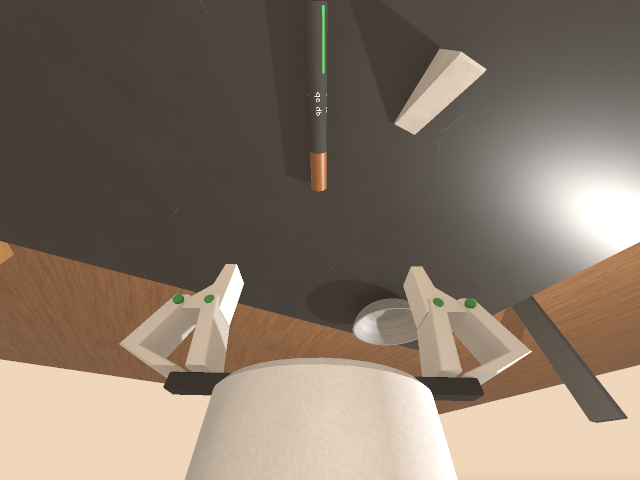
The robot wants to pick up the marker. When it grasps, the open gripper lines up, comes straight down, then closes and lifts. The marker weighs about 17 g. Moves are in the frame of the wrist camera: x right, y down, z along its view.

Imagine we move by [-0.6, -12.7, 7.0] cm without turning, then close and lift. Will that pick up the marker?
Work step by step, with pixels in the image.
Open fingertips: [261, 120] and [369, 120]
Their height above the table: 0.8 cm
Way in: clear.
The fingers overlap it by 0.8 cm from their tips.
Width at the pads: 1.5 cm
Once gripped, the pads press on it about 5° from head-on.
Weight: about 17 g
Center of mass: [317, 116], 0.3 cm horizontally from the middle of where it's gripped
The pads can hold that.
Answer: Yes.
